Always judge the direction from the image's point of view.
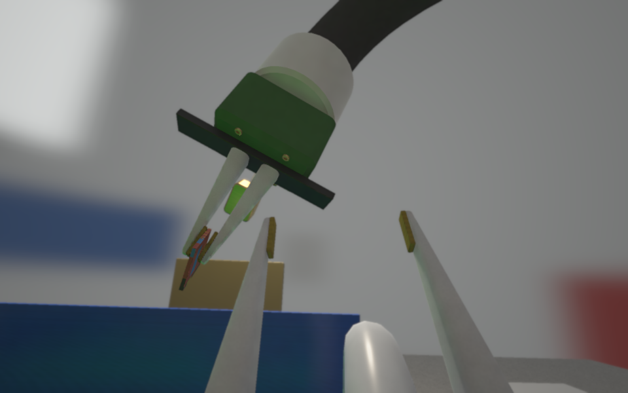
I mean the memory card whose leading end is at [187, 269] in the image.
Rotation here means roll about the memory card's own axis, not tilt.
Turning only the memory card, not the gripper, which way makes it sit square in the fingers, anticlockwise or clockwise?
clockwise
